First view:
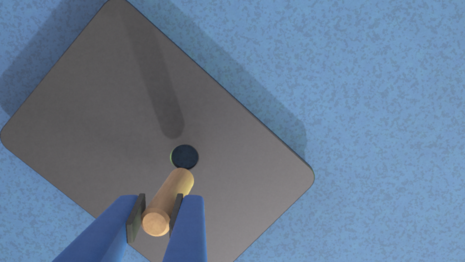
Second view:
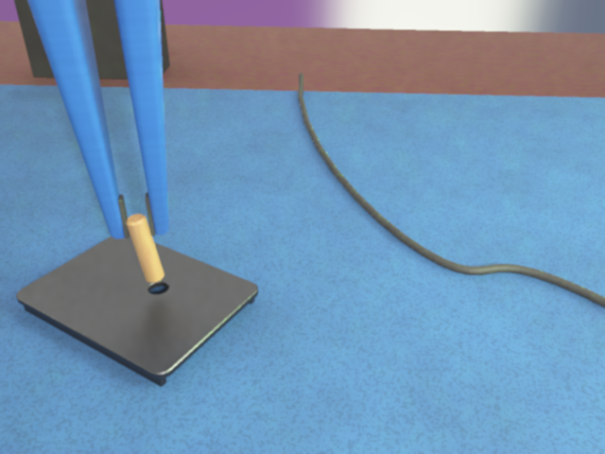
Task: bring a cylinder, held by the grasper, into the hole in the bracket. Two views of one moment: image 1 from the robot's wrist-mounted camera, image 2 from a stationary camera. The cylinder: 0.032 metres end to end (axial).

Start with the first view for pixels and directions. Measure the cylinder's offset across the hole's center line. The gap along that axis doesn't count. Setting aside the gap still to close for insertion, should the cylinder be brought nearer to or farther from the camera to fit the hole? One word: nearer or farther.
nearer
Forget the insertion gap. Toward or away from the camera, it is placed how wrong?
Too far away from the camera
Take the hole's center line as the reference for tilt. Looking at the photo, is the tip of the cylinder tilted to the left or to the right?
To the right.
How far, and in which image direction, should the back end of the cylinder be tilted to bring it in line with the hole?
7° to the right
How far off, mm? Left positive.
-1.2 mm
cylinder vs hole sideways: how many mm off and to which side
1.2 mm, right
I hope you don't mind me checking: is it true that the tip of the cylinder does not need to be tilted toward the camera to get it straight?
Yes
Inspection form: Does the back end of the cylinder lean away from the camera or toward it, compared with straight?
The back end leans 2° away from the camera.
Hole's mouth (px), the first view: (184, 157)
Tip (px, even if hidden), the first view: (182, 178)
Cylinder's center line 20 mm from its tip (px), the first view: (166, 204)
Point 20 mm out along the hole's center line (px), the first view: (178, 179)
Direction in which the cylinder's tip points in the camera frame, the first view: [0.12, -0.27, 0.96]
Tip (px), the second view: (155, 278)
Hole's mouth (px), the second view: (158, 287)
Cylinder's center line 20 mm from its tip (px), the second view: (143, 241)
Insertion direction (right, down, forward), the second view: [-0.02, 0.85, 0.53]
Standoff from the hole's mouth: 8.8 mm
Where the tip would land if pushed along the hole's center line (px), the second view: (158, 293)
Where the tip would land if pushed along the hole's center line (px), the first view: (184, 169)
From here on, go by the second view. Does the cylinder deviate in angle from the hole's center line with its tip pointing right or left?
Right
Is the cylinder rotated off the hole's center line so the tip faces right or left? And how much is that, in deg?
7° right
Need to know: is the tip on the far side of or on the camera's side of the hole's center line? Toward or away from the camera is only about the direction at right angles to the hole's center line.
Camera's side
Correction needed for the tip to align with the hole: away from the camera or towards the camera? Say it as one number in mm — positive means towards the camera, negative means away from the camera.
-4.2
